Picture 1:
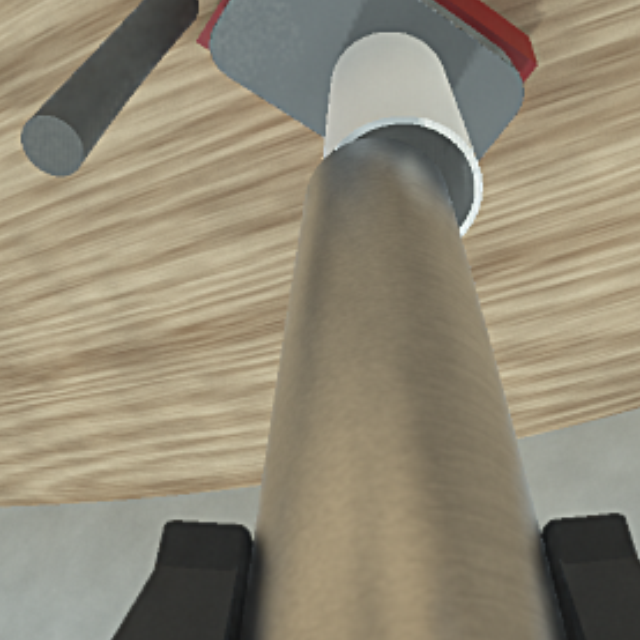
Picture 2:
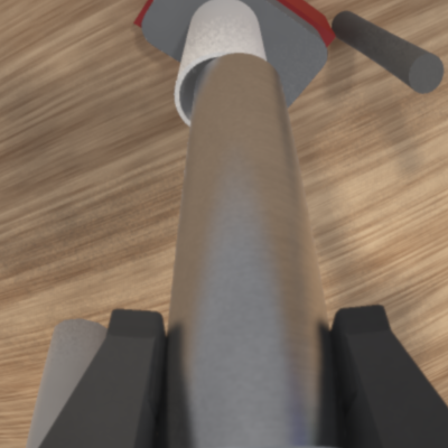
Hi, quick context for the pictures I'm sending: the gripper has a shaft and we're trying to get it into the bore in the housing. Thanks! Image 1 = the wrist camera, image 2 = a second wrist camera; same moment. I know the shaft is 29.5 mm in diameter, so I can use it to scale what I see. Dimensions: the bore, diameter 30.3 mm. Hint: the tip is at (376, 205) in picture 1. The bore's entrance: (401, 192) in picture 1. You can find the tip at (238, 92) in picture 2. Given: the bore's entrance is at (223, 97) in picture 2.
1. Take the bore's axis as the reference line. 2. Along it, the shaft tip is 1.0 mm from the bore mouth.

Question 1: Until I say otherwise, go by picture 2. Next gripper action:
Swing the shaft's back end 3° closer to the camera, pivoting on its tip. Move the shaft 5.1 mm left and 2.3 mm farther from the camera. Then guide it straight in.
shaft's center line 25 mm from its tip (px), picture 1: (380, 264)
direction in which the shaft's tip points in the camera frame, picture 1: [0.00, -0.35, 0.94]
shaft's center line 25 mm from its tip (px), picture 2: (240, 137)
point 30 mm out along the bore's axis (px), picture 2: (223, 148)
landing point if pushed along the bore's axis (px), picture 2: (238, 91)
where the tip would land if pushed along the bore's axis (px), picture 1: (376, 203)
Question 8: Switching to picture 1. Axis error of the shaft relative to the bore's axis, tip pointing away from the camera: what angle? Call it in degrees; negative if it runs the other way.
+3
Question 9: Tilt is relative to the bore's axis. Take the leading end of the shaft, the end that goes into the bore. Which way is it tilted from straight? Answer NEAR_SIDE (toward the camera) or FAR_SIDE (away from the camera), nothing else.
FAR_SIDE
